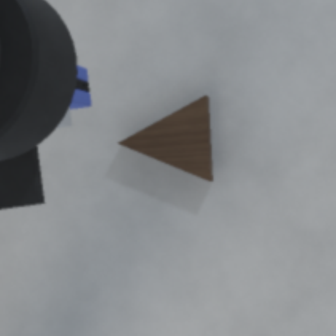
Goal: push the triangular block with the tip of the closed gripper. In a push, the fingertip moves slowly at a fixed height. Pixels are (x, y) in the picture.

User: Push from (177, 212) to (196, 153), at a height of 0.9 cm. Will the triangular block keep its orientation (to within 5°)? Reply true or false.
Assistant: false
